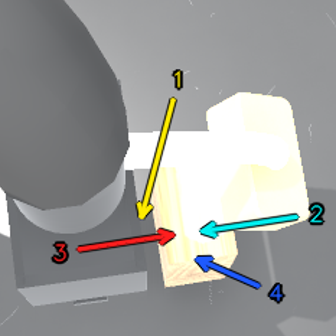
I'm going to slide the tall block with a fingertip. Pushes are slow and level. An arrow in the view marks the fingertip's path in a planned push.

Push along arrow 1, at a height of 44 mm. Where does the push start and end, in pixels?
From (173, 99) to (141, 216)

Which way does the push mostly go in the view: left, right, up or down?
down

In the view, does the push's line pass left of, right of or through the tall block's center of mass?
Left of it

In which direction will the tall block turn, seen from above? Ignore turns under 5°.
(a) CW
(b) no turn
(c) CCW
c
